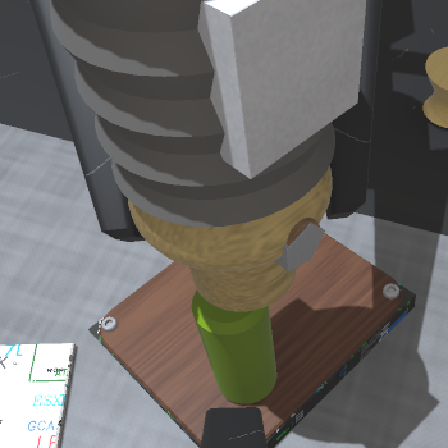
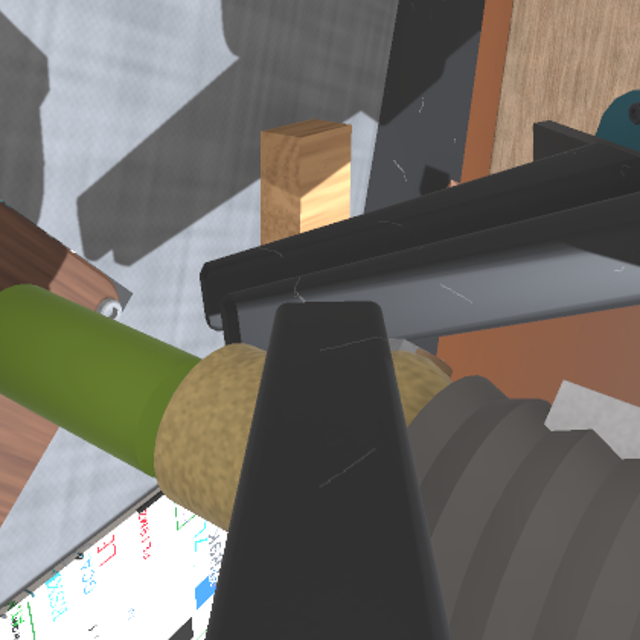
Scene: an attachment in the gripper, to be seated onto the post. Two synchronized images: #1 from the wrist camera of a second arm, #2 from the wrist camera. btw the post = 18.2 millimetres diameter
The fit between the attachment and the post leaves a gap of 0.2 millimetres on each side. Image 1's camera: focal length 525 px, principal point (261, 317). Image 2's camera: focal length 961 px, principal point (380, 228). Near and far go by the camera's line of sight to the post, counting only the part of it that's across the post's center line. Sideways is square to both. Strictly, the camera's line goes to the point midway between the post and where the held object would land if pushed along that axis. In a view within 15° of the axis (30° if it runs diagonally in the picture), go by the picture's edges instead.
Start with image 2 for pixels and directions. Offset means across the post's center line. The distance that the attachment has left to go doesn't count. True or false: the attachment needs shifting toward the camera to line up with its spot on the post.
False
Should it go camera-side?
No.
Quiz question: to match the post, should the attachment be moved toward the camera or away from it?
Away from it
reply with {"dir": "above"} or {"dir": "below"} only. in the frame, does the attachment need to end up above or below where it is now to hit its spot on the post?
{"dir": "below"}
